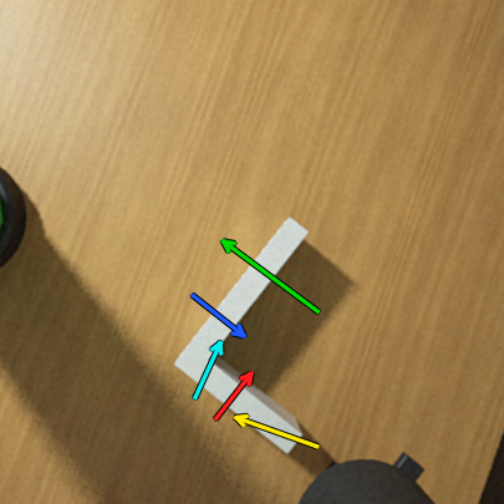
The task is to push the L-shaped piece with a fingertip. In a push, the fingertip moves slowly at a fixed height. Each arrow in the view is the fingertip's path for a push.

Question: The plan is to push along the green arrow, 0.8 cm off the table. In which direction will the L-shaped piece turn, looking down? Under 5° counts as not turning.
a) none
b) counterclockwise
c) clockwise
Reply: b
